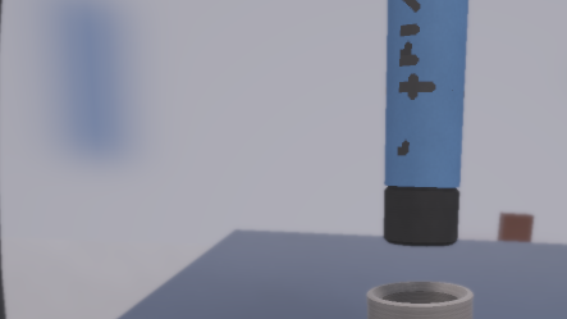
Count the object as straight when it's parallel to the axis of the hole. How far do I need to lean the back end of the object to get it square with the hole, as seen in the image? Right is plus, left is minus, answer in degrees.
-2°
